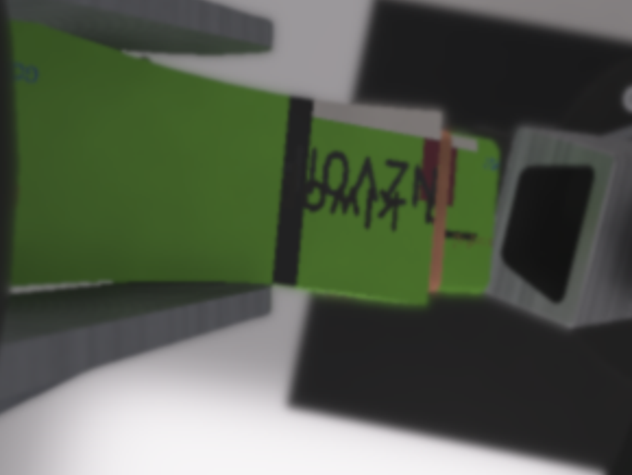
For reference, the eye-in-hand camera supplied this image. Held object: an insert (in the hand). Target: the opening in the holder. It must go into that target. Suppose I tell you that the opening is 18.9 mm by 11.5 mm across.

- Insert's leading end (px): (462, 216)
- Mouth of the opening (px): (544, 225)
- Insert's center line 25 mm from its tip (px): (303, 196)
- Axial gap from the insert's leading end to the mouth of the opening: 13 mm
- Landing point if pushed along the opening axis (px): (519, 216)
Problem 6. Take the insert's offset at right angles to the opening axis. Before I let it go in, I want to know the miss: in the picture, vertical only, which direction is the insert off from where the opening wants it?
Up
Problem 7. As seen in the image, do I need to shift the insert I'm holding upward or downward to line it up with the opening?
downward
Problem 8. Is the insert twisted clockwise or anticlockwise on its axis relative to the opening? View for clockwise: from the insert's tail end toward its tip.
Anticlockwise
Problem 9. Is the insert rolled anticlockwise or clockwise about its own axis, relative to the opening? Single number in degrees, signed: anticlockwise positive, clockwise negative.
15
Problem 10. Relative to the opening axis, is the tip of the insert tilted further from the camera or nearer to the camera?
Nearer
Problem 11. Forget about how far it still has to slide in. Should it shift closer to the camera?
Yes
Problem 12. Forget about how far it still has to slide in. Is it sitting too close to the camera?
No
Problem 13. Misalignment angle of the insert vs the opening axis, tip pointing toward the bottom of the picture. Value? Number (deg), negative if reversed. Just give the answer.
5
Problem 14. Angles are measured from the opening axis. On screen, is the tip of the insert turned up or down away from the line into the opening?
down
